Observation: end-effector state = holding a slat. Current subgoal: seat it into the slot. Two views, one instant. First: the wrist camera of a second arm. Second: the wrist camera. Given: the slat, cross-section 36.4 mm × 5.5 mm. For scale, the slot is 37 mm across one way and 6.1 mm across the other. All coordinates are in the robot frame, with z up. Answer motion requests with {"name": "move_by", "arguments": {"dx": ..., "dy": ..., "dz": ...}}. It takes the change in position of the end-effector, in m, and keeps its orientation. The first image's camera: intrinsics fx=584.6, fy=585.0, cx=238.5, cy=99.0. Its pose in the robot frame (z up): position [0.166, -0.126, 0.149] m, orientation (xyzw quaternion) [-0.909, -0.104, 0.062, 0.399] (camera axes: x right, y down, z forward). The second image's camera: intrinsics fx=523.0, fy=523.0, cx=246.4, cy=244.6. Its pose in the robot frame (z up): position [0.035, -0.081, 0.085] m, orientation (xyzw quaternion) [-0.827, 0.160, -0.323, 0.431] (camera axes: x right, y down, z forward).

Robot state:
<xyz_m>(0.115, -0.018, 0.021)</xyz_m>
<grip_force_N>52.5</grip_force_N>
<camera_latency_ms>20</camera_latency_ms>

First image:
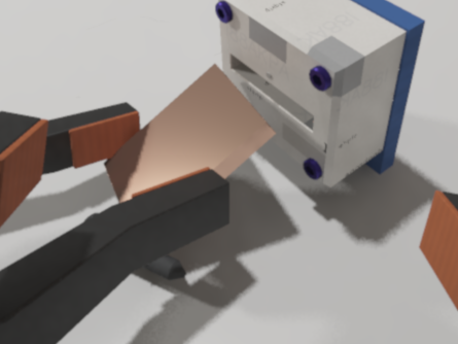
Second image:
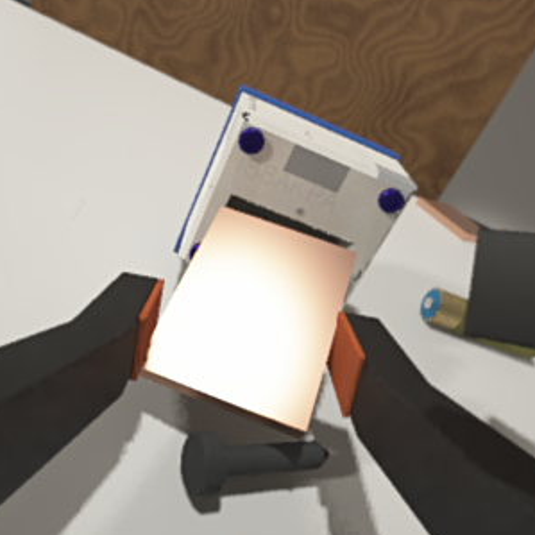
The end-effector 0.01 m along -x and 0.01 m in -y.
{"name": "move_by", "arguments": {"dx": -0.010, "dy": -0.010, "dz": 0.000}}
